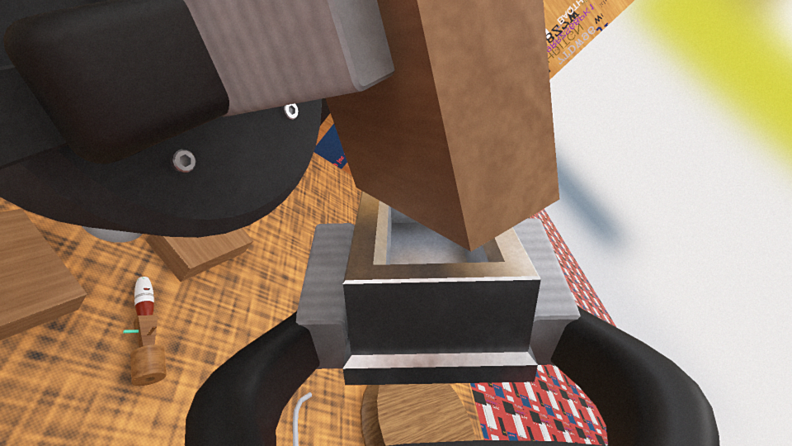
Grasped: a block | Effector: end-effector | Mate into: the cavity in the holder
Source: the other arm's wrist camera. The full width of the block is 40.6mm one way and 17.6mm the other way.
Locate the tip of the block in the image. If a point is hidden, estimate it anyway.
(438, 192)
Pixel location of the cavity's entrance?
(429, 205)
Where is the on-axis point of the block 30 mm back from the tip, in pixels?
(397, 20)
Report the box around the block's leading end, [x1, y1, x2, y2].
[356, 158, 559, 252]
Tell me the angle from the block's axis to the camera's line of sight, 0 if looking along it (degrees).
65.6°
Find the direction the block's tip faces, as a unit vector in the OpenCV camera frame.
[0.26, 0.85, 0.45]
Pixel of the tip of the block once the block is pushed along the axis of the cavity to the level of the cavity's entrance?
(438, 227)
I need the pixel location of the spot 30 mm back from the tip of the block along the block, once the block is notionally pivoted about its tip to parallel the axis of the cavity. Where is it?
(443, 12)
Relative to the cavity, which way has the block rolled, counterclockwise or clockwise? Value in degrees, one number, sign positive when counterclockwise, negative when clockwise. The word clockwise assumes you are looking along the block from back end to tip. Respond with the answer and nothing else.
29.8
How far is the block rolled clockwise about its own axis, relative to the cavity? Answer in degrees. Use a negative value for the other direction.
-29.8
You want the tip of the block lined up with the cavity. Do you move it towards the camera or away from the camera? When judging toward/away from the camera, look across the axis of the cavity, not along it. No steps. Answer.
Away
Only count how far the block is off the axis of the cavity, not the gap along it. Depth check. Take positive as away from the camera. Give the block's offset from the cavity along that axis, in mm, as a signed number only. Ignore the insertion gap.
-10.1
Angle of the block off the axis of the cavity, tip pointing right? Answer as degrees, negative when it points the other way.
13.4
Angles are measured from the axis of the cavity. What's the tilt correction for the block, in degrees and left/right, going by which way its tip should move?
13.4° left
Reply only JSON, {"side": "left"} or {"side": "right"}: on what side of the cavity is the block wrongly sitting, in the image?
{"side": "right"}
